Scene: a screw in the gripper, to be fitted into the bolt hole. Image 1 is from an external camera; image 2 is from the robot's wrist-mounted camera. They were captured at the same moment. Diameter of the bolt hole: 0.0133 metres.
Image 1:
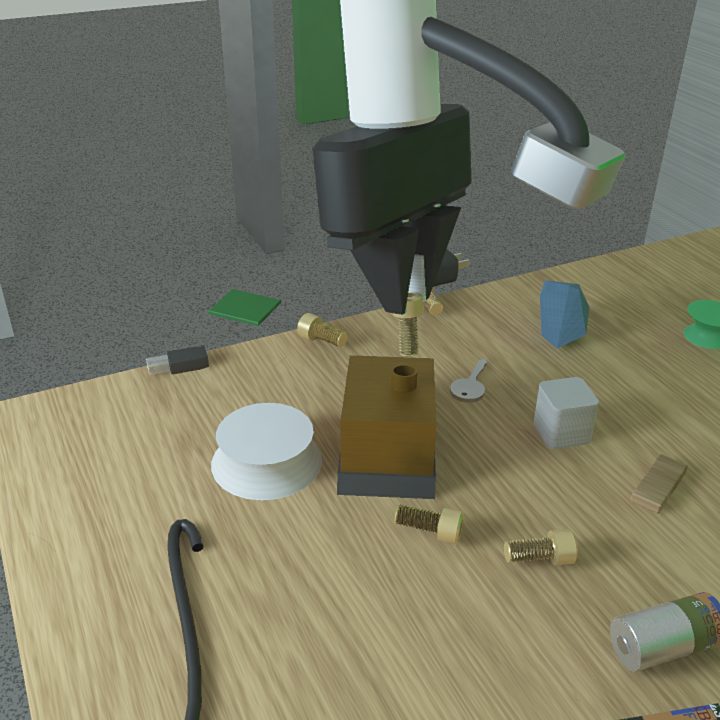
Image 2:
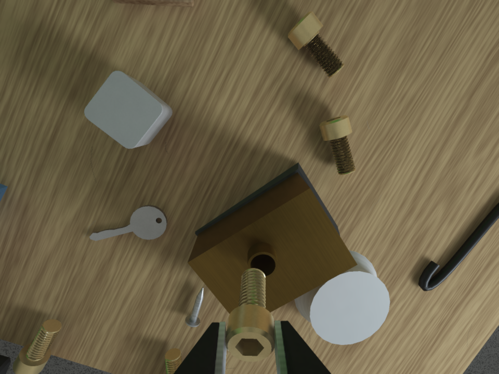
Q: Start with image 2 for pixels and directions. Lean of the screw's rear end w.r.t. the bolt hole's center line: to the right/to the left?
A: left
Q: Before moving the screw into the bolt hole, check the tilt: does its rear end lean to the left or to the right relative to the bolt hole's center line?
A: left
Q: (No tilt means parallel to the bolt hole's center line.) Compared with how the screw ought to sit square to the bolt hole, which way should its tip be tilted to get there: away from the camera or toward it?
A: Away from the camera
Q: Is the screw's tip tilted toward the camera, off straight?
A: Yes.
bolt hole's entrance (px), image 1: (404, 370)
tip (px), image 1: (409, 353)
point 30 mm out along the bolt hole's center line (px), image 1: (406, 326)
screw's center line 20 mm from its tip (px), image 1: (408, 322)
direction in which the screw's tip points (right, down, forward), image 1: [0.05, 0.93, 0.36]
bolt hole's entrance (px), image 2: (262, 265)
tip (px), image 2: (253, 276)
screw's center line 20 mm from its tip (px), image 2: (251, 310)
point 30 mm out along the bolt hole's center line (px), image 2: (267, 305)
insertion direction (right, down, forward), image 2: [-0.01, -0.28, 0.96]
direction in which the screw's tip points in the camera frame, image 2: [0.06, -0.40, 0.91]
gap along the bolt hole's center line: 9.7 mm
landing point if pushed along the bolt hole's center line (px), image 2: (253, 265)
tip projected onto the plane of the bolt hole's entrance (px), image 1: (408, 367)
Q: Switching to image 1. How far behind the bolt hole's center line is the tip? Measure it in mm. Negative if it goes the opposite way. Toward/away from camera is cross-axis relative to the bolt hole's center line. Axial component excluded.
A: 4.4
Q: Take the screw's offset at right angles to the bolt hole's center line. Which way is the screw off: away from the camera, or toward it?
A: away
